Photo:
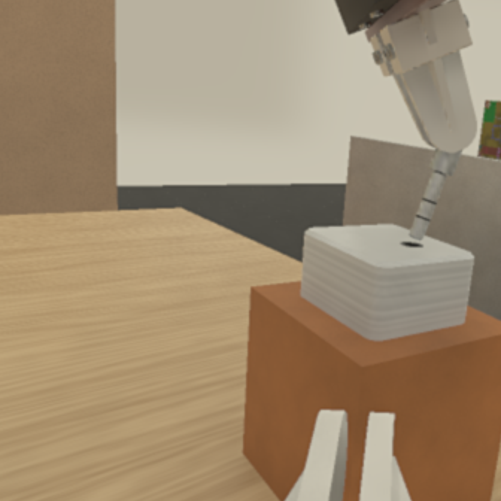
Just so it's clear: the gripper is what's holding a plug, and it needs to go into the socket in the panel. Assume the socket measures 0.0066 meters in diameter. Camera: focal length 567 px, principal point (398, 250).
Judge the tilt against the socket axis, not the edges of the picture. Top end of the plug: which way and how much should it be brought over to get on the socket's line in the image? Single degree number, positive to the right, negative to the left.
-14°
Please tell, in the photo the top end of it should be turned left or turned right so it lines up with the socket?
left
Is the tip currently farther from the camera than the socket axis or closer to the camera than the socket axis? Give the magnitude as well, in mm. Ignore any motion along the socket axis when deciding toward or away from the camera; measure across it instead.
Unclear from this view: probably between 10 mm closer and 2 mm farther. A closer look or another angle would help.
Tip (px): (415, 238)
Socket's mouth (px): (411, 244)
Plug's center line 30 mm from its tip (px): (440, 172)
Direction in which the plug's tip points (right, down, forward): [-0.35, 0.93, 0.10]
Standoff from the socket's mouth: 4 mm
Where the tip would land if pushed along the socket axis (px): (414, 247)
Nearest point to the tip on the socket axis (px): (413, 236)
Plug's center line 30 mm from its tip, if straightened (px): (423, 168)
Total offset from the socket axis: 5 mm
